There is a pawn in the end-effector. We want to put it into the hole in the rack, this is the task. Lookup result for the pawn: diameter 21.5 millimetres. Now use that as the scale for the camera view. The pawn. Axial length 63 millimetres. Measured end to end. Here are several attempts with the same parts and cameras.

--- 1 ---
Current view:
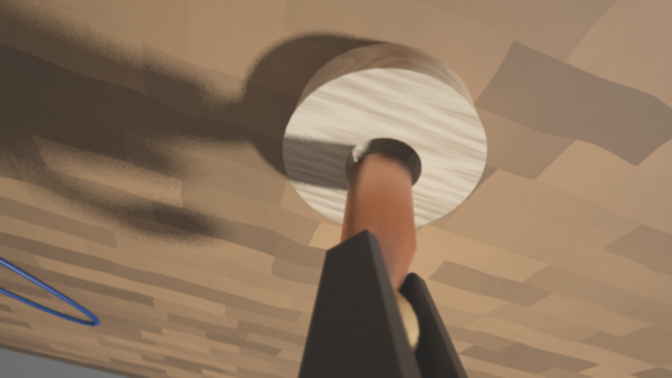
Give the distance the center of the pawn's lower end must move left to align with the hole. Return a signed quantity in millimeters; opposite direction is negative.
-1
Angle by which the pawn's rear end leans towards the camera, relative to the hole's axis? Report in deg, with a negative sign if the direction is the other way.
0

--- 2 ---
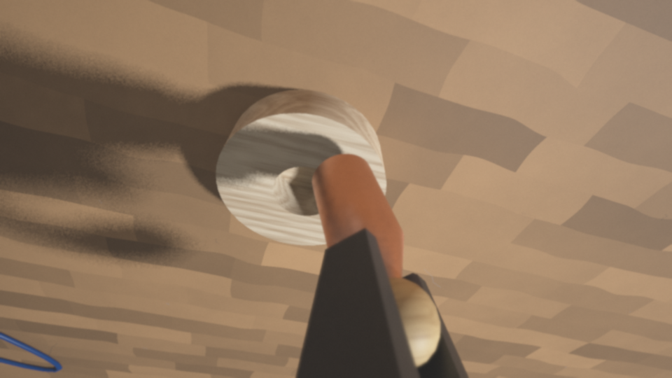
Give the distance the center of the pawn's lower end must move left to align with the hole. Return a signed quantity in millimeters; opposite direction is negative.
14
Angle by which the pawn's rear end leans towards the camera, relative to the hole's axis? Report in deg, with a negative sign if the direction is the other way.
1

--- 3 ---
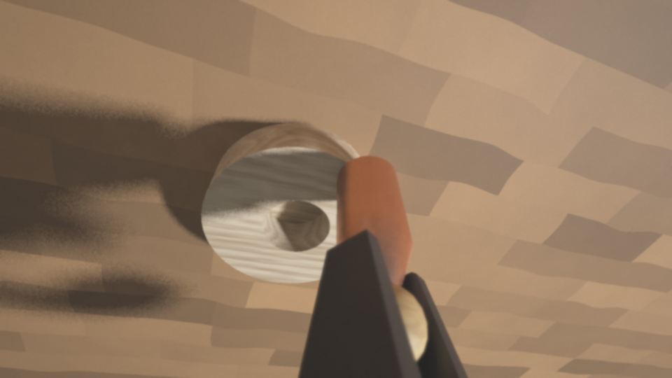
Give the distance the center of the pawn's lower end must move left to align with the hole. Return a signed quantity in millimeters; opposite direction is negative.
29
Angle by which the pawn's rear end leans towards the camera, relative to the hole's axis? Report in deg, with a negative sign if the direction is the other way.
-5

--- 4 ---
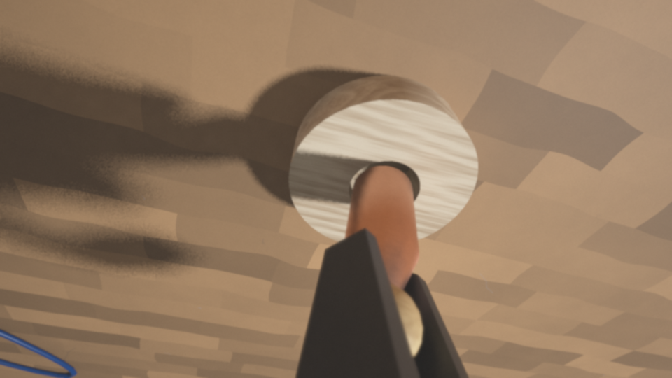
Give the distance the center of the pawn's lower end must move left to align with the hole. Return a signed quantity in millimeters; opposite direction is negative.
-1
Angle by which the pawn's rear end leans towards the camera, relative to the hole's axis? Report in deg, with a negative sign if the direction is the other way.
6

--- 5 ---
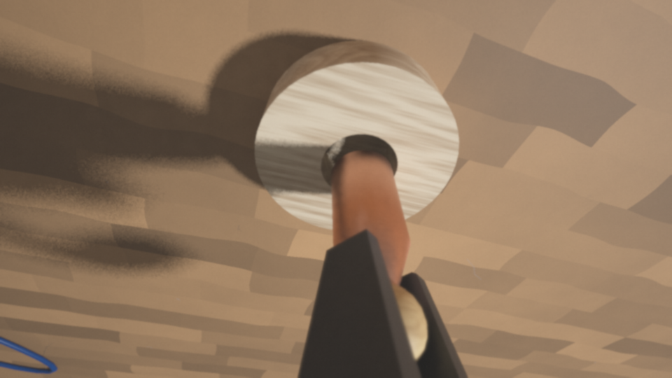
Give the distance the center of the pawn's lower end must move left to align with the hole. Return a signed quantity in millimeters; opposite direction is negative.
0
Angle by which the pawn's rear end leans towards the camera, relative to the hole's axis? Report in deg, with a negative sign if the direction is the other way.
-2

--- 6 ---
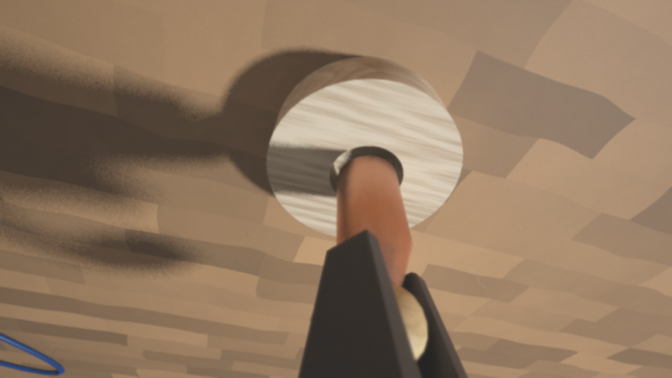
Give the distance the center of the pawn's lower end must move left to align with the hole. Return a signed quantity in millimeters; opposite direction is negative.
0
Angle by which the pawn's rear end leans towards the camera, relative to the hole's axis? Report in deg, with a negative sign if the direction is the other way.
0

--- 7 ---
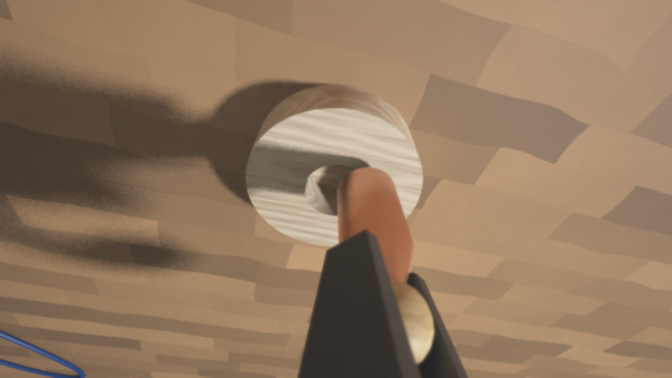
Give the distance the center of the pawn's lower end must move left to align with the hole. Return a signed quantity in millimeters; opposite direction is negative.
11
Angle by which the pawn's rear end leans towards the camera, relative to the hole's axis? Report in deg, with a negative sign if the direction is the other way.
7

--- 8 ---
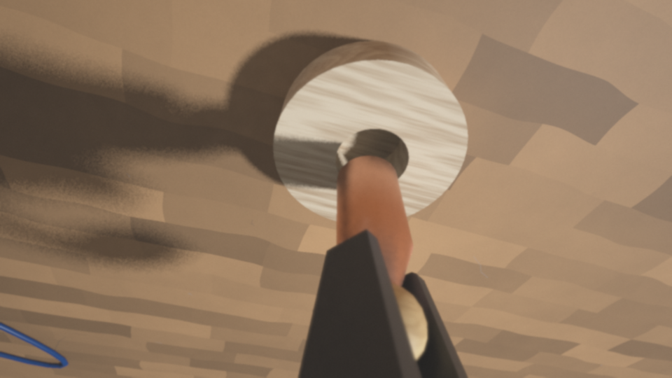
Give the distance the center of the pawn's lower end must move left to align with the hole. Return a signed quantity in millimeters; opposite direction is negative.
-3
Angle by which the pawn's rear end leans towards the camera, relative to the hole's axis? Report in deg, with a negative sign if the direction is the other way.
0
